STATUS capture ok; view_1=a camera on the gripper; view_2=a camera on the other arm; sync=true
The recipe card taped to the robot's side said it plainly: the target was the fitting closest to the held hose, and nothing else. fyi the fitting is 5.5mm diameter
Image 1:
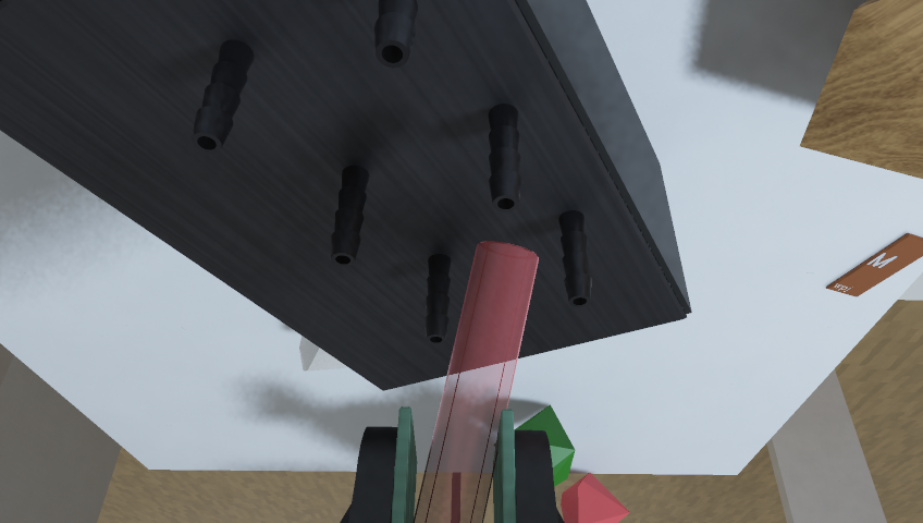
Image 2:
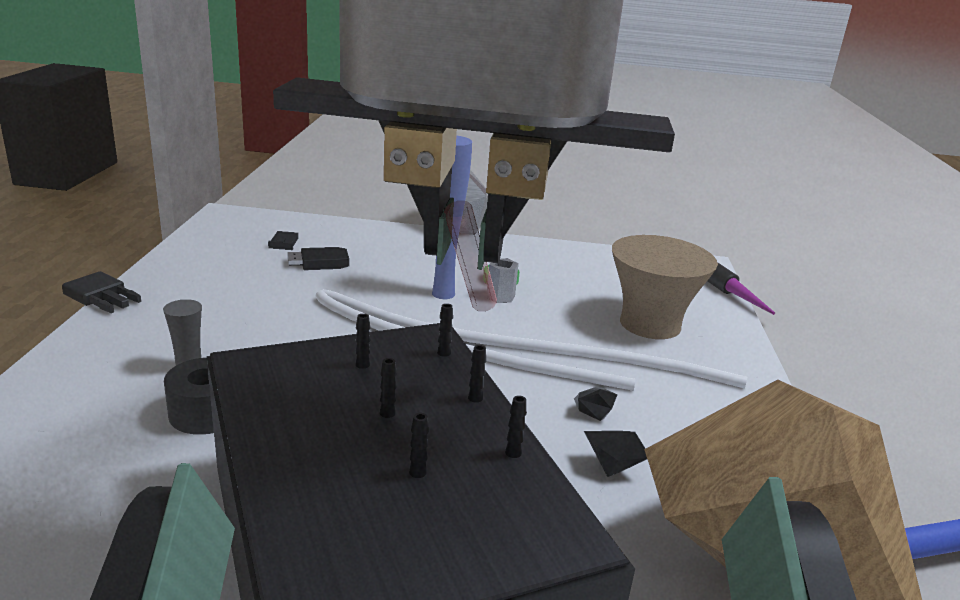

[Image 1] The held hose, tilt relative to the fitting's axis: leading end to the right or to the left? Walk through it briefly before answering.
Leading end at (508, 250)
30 mm back along its center line: (461, 463)
If it were straight, that would be at (514, 455)
The difference has a component of 56.6 px to the left
At about 7.97 px/mm, that's 56.6 / 7.97 = 7.1 mm
Its rear end leans asin(7.1 / 30) = 14° that way, so its leading end points to the right
Final answer: right

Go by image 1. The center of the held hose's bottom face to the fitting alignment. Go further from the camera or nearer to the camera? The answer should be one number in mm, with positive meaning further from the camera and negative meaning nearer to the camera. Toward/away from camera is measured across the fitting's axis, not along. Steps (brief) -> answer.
Image 1: leading end at (508, 250), fitting at (505, 203)
Image 2: leading end at (484, 302), fitting at (479, 347)
Let g be the gap along the axis, d the offset away from image 1's camera, and s the offset to the right in image 1
s ≈ 0.2 mm
In image 1 it looks 6.6 mm out along the axis: 0.76 g + 0.66 d = 6.6
In image 2 it looks 16.2 mm out along the axis: 0.86 g - 0.5 d = 16.2
Solving: g = 14.8 mm, d = -7.0 mm
Final answer: +7.0

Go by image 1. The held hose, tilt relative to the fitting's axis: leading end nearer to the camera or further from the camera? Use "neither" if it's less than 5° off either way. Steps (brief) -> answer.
If it were straight, the held hose would be seen about 53° from end-on
It's seen about 77° from end-on
Its rear end leans 77 - 53 = 24° further from the camera, so its leading end points nearer to the camera
Final answer: nearer

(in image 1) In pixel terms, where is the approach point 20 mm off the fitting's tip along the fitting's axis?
(508, 307)

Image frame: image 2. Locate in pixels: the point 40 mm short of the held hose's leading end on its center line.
(461, 221)

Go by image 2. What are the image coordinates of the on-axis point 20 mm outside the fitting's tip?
(484, 297)

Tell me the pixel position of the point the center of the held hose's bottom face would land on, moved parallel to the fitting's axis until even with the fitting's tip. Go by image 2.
(481, 338)

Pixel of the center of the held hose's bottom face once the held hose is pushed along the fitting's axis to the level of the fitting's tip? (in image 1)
(506, 174)

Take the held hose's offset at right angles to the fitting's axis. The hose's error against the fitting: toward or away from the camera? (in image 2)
Away

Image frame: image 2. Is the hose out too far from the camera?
Yes

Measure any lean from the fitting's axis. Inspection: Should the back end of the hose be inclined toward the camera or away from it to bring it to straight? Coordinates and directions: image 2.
The back end should be inclined 23° away from the camera.
